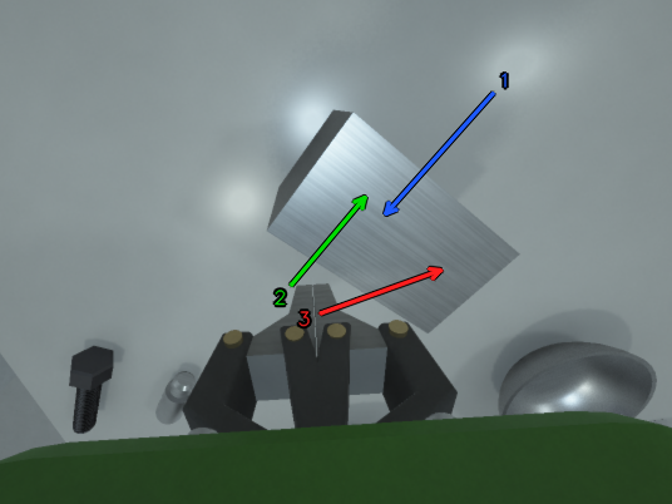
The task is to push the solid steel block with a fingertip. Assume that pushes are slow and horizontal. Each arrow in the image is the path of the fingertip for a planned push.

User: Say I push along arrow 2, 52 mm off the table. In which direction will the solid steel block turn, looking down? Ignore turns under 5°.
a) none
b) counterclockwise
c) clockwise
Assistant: c
